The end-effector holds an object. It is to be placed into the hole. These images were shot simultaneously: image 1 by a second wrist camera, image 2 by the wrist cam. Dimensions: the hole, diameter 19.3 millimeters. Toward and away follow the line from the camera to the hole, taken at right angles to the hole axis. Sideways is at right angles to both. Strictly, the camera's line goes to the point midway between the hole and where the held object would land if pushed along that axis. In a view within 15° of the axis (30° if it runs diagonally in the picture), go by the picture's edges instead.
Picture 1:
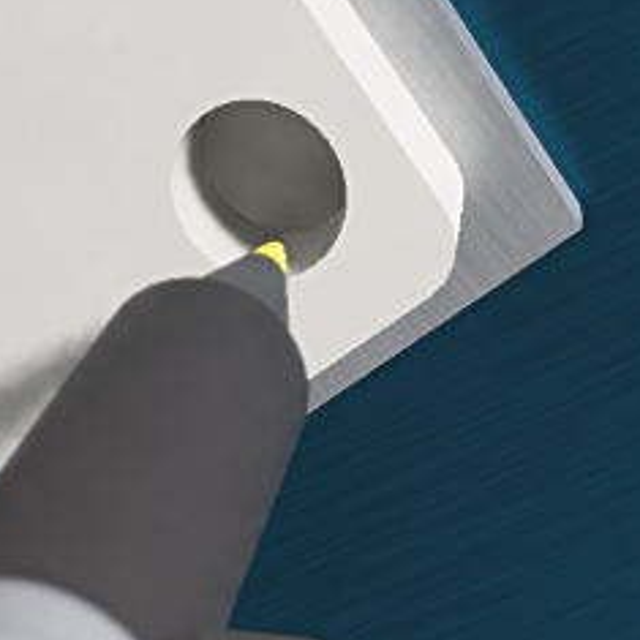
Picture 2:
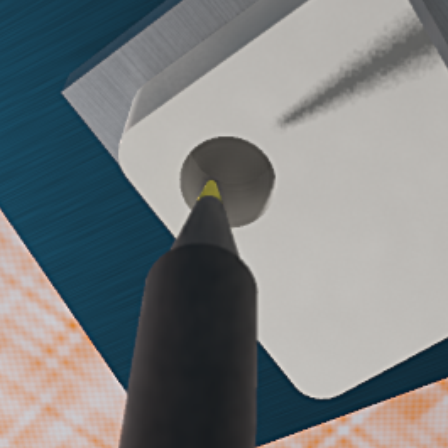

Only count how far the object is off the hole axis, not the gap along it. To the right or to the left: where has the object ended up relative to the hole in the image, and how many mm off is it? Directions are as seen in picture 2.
To the left, 3.1 mm
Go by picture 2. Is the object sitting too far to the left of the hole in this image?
Yes
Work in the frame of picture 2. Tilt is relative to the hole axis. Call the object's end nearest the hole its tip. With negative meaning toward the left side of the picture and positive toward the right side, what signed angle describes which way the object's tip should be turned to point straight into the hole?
+2°
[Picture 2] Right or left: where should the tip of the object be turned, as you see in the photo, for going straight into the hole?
right
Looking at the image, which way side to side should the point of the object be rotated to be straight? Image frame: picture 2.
Right
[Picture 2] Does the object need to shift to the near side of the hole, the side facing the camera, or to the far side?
far
